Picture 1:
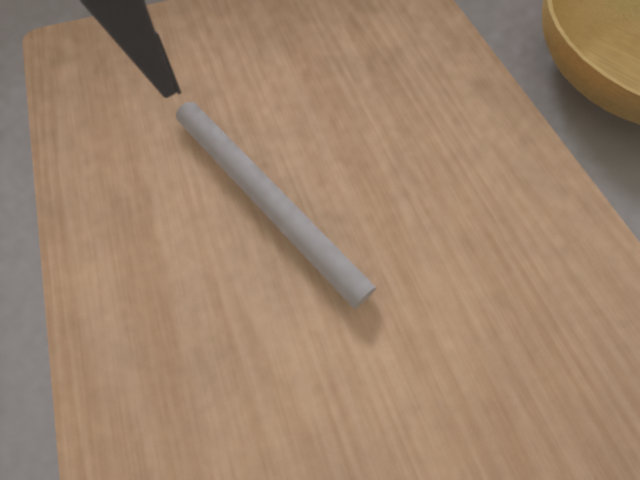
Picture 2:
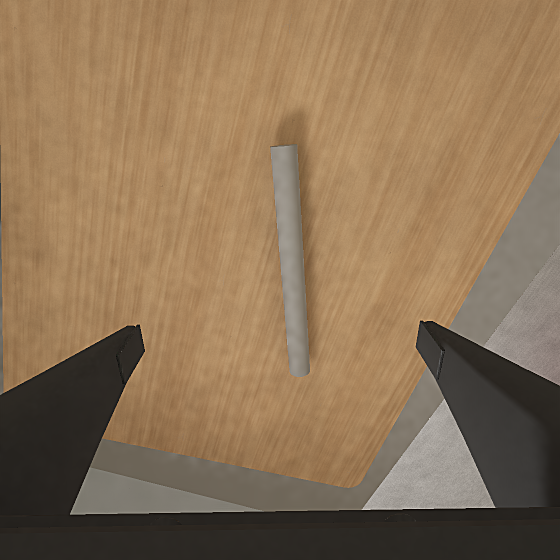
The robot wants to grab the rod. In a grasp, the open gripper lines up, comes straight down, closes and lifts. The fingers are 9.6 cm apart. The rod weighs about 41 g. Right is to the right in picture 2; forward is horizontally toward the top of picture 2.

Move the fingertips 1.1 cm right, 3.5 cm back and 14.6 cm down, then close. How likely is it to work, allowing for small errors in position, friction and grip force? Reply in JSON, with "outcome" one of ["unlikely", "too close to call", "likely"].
{"outcome": "likely"}

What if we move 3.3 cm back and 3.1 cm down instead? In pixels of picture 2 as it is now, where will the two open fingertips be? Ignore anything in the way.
(176, 359) and (382, 356)

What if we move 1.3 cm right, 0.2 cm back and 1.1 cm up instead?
(170, 360) and (467, 356)
